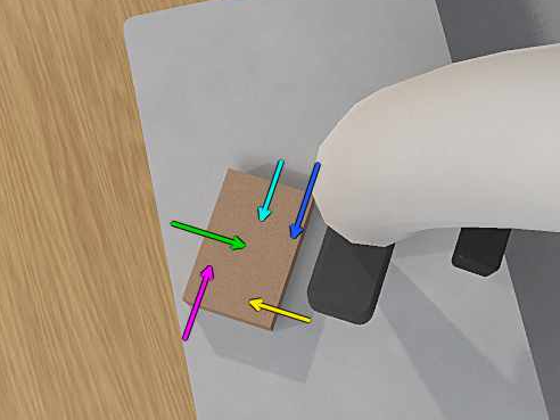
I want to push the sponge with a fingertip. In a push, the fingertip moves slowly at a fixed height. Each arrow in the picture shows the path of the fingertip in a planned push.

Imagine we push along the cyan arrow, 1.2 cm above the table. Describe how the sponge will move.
It slides along with almost no turn.
